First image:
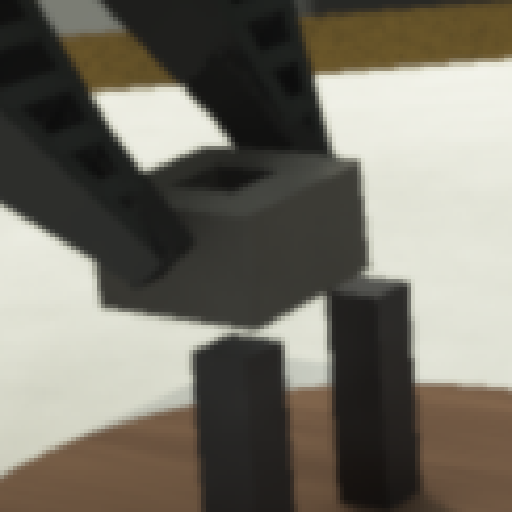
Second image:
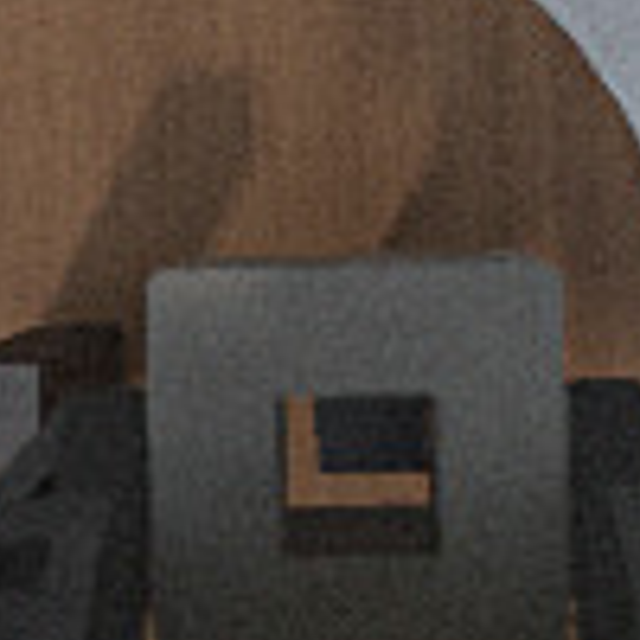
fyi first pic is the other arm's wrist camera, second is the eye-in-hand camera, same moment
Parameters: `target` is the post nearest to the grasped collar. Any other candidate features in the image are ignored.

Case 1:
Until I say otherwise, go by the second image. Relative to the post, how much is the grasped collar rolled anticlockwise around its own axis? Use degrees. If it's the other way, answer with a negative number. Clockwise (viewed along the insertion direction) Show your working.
Across its leading end, its midline runs from x=177, y=437 to x=537, y=430
Matched to the post, that would run from x=177, y=437 to x=537, y=430
So it's rolled about 0°
So: 0
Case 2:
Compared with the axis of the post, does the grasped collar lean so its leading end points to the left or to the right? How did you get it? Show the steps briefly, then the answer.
Leading end at x=356, y=434
10 mm back along its center line: x=357, y=457
If it were straight, that would be at x=349, y=457
The difference has a component of 7.8 px to the right
At about 13.23 px/mm, that's 7.8 / 13.23 = 0.6 mm
Its back end leans asin(0.6 / 10) = 3° that way, so its leading end points to the left
So: Left
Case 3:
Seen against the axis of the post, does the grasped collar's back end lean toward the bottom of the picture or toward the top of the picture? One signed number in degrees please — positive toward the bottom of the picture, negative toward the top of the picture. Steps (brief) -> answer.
Leading end at x=356, y=434
10 mm back along its center line: x=357, y=457
If it were straight, that would be at x=349, y=457
The difference has a component of 0.2 px toward the top of the picture
At about 13.33 px/mm, that's 0.2 / 13.33 = 0.0 mm
Its back end leans asin(0.0 / 10) = 0° that way
So: 0
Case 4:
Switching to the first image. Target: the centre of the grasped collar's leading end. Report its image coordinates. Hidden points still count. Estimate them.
x=236, y=287
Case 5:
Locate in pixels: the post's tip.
x=237, y=345
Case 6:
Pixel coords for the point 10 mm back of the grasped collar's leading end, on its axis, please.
x=229, y=223
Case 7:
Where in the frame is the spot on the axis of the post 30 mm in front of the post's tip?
x=223, y=149
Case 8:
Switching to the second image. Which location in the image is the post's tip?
x=370, y=416
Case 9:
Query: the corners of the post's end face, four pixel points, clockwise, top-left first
x=313, y=361, x=425, y=359, x=428, y=473, x=316, y=474
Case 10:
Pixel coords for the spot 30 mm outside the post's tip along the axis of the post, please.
x=350, y=489
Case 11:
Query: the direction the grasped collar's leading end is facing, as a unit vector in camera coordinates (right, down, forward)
[0.02, 0.03, 1.00]
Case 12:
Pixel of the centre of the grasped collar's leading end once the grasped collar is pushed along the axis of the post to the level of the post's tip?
x=362, y=416
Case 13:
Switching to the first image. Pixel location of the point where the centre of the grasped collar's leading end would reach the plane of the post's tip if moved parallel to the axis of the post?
x=240, y=344
